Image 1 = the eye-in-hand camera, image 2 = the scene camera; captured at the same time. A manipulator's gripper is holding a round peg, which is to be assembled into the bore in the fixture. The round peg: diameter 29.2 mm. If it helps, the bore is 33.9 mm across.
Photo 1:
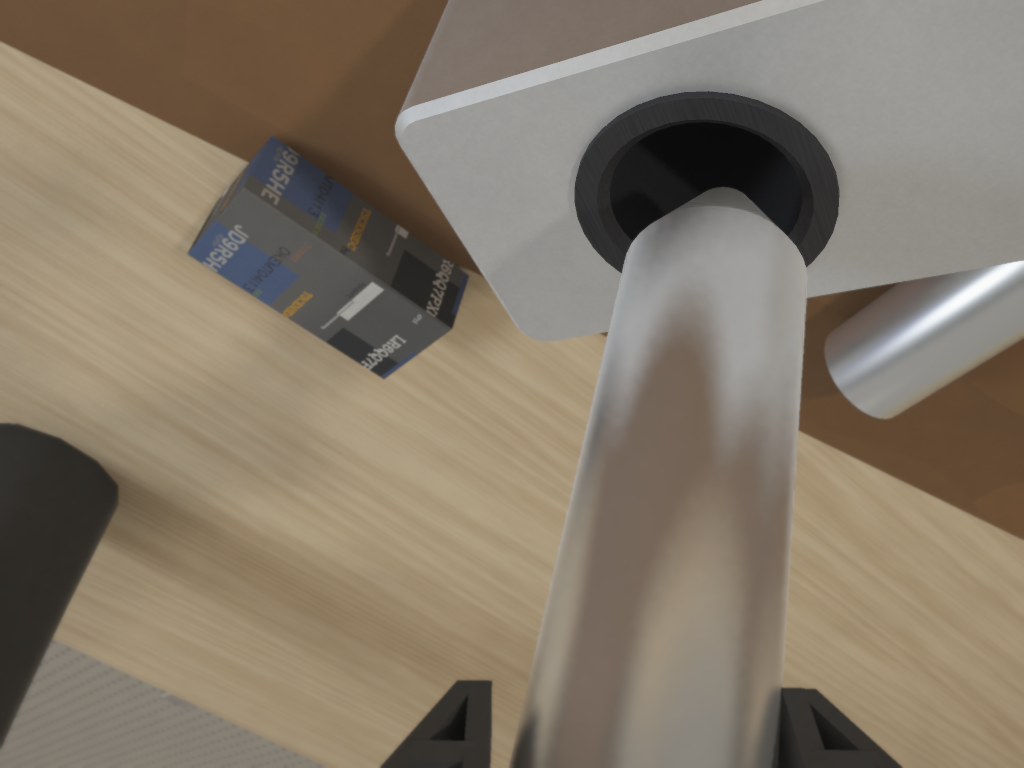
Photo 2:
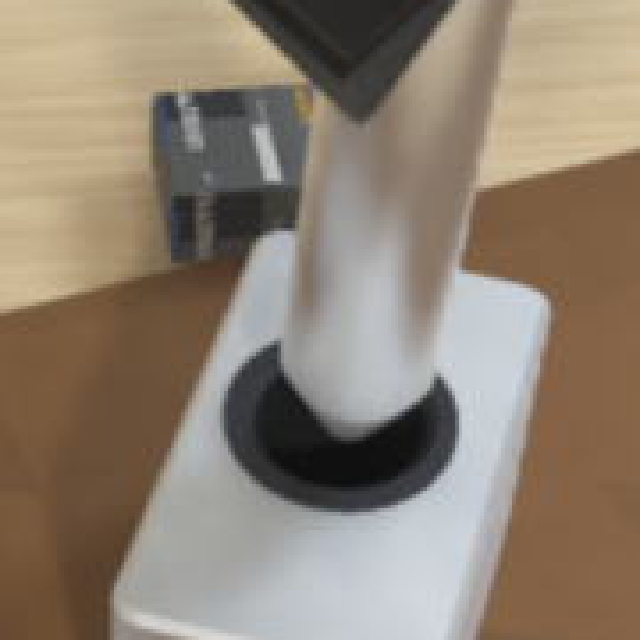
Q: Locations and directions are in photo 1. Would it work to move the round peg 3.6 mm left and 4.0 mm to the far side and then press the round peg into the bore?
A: No. Swing the round peg's back end 2 degrees to the far side, pivoting on its leading end. Then make that move, and slide it straight in.
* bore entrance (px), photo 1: (702,207)
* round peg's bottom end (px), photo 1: (723,210)
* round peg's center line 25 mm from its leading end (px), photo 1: (708,311)
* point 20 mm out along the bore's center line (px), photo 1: (691,287)
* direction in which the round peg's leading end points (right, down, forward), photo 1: [0.22, -0.74, 0.64]
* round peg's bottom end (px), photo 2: (348,419)
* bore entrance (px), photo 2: (341,415)
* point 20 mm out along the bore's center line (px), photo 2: (349,344)
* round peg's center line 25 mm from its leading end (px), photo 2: (363,329)
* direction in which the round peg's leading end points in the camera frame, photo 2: [-0.10, 0.57, 0.81]
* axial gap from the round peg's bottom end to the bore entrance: 4.7 mm
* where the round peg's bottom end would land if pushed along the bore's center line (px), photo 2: (346,436)
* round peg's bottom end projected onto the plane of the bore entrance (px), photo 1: (725,192)
